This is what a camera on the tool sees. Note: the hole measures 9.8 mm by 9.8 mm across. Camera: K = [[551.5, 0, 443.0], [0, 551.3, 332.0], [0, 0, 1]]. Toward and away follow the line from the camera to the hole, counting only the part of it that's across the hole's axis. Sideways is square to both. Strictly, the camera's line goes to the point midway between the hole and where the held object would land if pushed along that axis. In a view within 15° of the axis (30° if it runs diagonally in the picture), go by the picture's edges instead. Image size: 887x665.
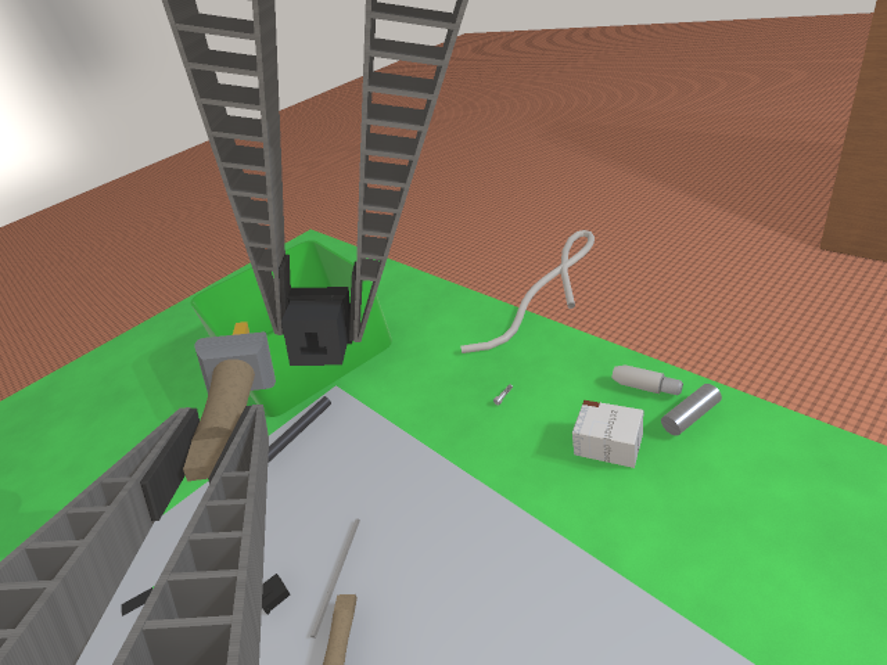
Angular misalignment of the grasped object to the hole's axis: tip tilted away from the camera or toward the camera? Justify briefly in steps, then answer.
If it were straight, the grasped object would be seen about 37° from end-on
It's seen about 31° from end-on
Its back end leans 37 - 31 = 6° toward the camera, so its tip points away from the camera
=> away
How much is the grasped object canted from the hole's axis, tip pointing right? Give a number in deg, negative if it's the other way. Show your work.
Tip at (244, 331)
50 mm back along its center line: (221, 423)
If it were straight, that would be at (191, 429)
The difference has a component of 25.7 px right
At about 3.91 px/mm, that's 25.7 / 3.91 = 6.6 mm
Its back end leans asin(6.6 / 50) = 8° that way, so its tip points left
=> -8
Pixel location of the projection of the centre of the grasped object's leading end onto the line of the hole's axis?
(308, 355)
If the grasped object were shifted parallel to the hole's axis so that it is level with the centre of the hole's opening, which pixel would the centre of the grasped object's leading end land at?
(250, 320)
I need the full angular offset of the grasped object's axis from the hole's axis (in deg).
10°
